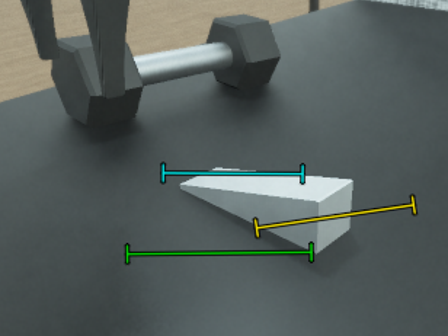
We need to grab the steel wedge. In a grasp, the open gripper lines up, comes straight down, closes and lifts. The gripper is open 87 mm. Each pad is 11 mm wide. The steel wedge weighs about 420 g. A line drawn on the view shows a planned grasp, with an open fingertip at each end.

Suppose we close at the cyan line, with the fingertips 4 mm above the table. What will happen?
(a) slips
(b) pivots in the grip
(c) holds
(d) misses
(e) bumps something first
a
